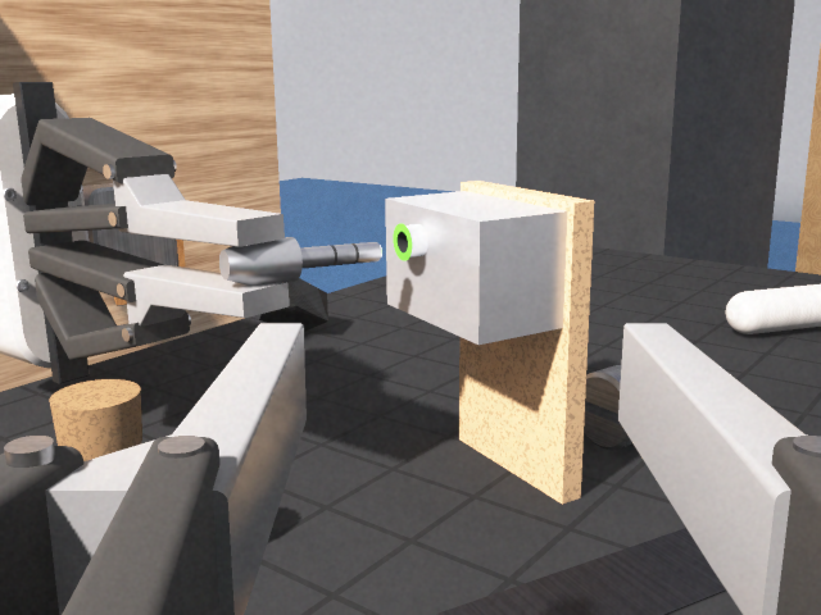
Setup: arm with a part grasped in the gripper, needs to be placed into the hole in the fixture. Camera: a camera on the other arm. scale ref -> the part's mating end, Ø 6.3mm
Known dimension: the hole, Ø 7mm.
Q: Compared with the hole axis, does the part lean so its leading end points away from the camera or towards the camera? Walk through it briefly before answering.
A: If it were straight, the part would be seen about 62° from end-on
It's seen about 60° from end-on
Its back end leans 62 - 60 = 2° towards the camera, so its leading end points away from the camera
=> away
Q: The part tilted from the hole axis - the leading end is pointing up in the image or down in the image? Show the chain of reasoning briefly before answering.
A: Leading end at (378, 251)
50 mm back along its center line: (229, 264)
If it were straight, that would be at (228, 270)
The difference has a component of 6.2 px up in the image
At about 3.44 px/mm, that's 6.2 / 3.44 = 1.8 mm
Its back end leans asin(1.8 / 50) = 2° that way, so its leading end points down in the image
=> down
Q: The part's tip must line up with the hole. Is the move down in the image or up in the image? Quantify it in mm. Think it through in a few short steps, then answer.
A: Leading end at (378, 251), hole at (402, 242)
Gap along the axis ≈ 7.5 mm
Pushed straight in, it lands at (399, 248)
Its miss has a component of 6.2 px down in the image
Scale that way ≈ 3.1 px/mm
Offset = 6.2 / 3.1 = 2.0 mm
=> up, 2.0 mm
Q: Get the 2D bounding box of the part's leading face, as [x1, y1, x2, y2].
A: [375, 244, 382, 258]
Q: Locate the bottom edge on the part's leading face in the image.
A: (379, 258)
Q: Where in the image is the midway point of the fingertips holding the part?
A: (263, 265)
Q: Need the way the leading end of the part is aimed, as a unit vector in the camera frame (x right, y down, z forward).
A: [0.85, -0.11, 0.52]
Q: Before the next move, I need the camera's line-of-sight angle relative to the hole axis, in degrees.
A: 61°
